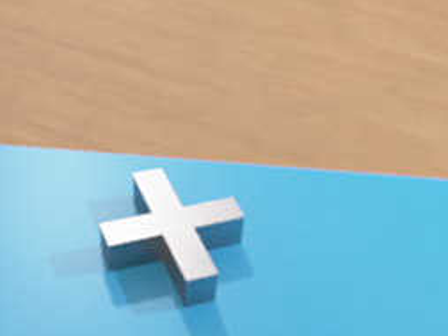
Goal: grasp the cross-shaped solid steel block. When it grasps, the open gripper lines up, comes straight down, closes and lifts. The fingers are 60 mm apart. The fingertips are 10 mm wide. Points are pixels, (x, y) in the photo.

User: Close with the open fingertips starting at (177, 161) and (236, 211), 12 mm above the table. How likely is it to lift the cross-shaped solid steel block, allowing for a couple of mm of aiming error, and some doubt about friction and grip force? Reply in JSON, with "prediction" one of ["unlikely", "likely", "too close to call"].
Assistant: {"prediction": "unlikely"}
